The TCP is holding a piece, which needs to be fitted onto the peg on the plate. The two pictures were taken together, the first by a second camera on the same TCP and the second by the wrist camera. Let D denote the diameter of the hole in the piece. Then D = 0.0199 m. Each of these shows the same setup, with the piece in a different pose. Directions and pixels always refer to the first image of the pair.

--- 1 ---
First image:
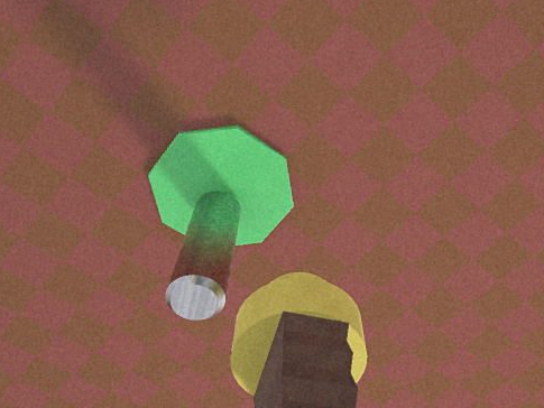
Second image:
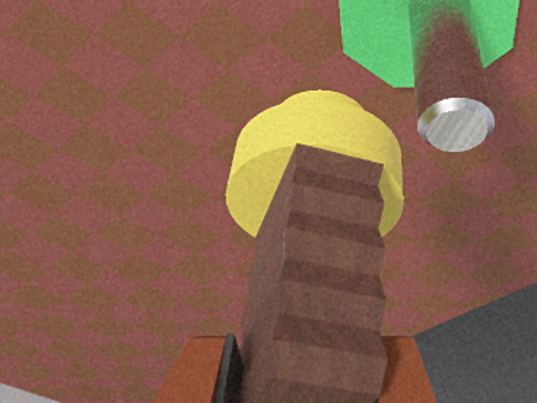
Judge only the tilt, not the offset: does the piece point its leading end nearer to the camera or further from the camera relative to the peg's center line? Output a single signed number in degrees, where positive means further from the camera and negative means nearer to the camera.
0
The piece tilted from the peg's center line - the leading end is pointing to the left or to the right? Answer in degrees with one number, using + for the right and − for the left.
0

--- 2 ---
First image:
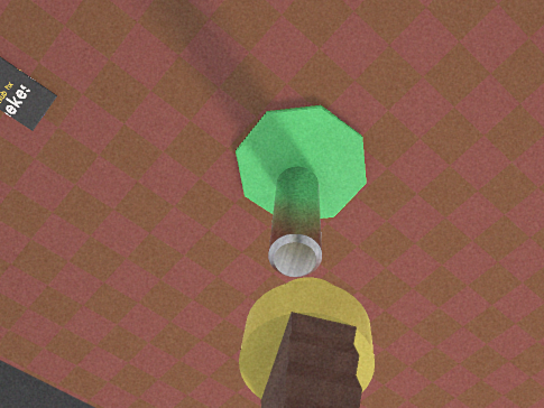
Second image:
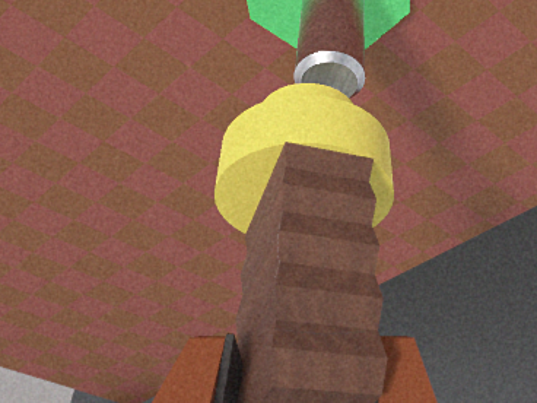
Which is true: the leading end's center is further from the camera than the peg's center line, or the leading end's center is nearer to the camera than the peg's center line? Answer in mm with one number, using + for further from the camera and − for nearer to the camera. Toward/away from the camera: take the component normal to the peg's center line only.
4.8
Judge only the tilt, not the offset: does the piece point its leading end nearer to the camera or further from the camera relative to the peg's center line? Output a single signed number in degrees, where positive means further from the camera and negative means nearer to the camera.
2
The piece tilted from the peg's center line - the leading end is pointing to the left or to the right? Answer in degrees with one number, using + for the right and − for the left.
2

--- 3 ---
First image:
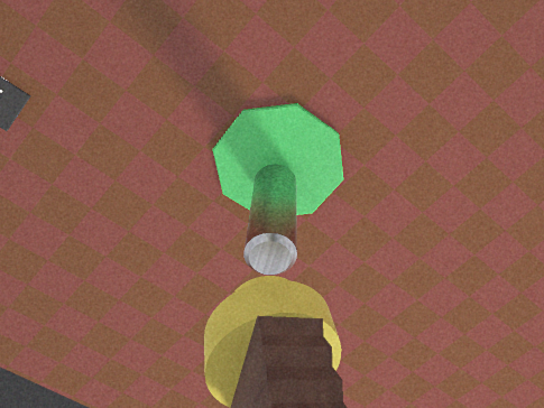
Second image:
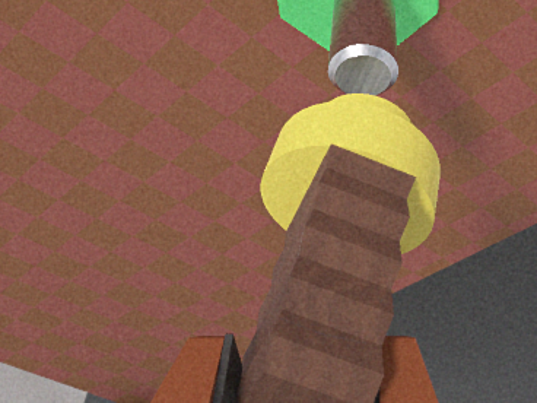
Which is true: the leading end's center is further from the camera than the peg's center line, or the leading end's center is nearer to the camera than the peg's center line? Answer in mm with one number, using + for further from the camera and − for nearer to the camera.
1.5
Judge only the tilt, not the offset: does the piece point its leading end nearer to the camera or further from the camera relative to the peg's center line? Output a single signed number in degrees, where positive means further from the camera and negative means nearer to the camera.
2
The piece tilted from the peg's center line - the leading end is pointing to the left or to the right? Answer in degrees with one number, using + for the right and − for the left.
-10
